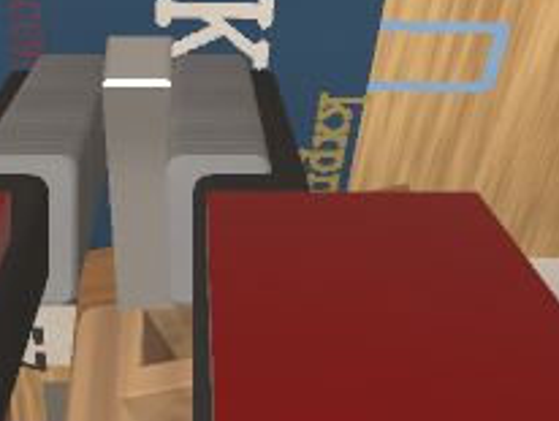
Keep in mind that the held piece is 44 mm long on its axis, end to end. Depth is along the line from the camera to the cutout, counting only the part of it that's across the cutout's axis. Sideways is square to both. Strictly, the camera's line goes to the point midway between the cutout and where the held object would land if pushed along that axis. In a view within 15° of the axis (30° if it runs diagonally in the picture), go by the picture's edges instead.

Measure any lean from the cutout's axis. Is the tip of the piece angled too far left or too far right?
Too far left

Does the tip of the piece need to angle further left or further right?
Further right

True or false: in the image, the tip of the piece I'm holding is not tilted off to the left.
False

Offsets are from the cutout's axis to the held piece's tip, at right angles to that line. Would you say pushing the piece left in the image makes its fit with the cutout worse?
No

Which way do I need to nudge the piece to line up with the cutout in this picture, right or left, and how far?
Left, 0.9 mm

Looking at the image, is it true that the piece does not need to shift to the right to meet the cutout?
Yes
